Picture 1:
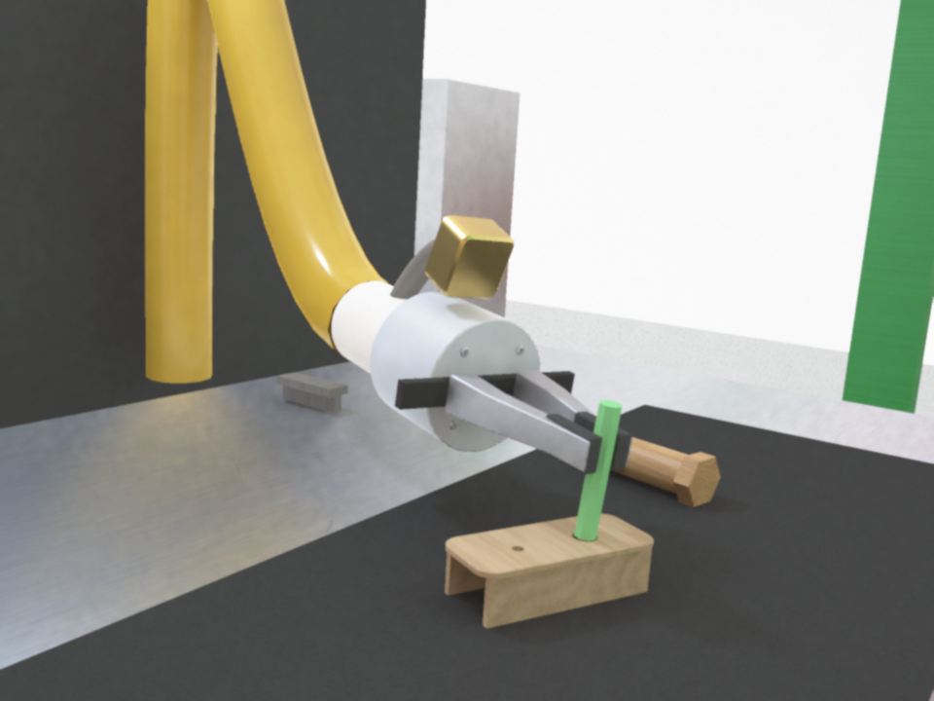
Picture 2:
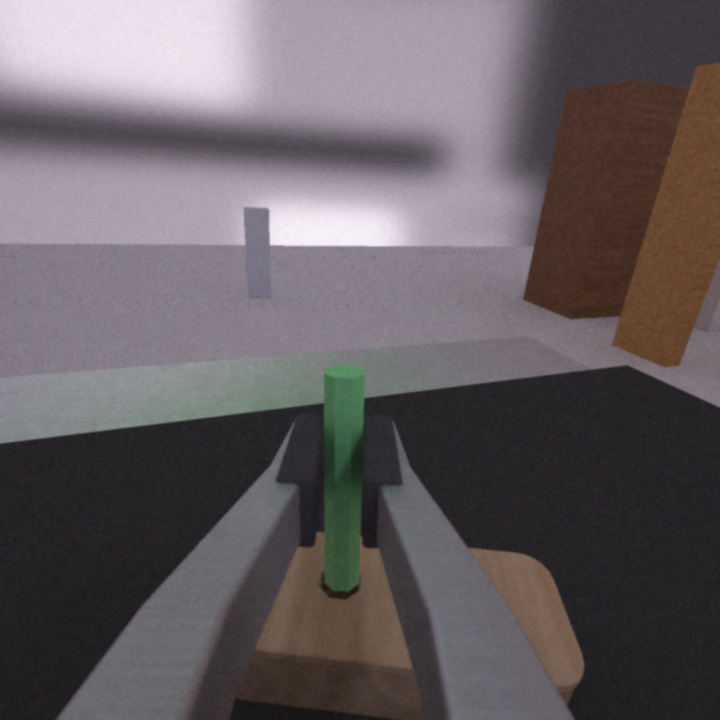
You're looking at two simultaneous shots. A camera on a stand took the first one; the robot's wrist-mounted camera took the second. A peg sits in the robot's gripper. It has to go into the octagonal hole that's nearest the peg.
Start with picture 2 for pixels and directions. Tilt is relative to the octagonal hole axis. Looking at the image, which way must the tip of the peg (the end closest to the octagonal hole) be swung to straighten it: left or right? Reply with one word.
left
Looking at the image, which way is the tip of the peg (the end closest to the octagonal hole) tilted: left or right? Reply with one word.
right
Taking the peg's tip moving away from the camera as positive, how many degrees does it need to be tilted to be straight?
6°
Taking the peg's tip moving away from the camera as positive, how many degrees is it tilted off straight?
-6°
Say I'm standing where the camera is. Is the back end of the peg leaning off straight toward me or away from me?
Away
